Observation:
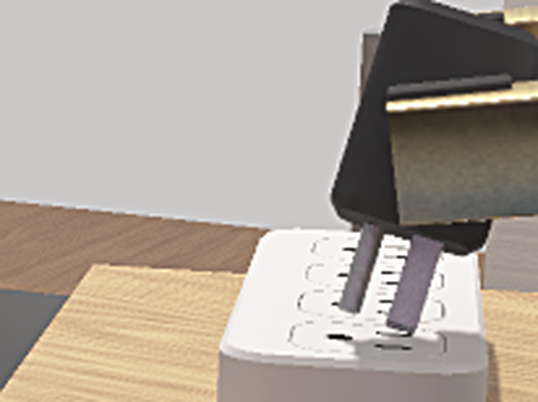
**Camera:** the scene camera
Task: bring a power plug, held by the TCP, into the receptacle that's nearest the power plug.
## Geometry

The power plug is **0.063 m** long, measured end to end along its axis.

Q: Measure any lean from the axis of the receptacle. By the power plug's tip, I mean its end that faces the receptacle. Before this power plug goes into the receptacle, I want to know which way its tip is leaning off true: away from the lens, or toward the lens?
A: Toward the lens
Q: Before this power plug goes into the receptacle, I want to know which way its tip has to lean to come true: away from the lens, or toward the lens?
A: Away from the lens
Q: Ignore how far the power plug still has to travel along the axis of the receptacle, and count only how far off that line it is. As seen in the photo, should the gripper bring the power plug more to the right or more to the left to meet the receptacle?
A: It should bring it more to the left.
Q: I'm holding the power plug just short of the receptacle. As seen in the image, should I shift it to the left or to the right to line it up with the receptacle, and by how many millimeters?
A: To the left, 1.4 mm
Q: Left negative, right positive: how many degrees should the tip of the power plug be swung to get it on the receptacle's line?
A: 14°
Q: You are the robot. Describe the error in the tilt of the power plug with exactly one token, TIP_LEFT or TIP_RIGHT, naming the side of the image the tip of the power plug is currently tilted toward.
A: TIP_LEFT
